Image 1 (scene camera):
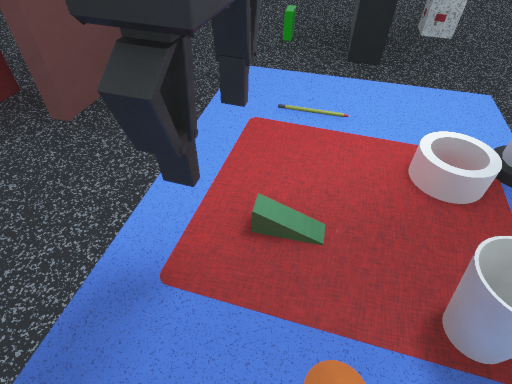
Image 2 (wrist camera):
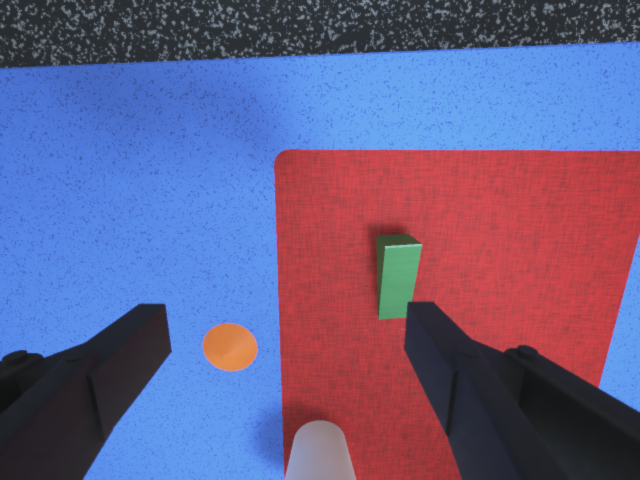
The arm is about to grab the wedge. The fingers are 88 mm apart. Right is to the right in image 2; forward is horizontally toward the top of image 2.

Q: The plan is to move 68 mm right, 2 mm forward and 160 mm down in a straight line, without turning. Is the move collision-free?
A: Yes
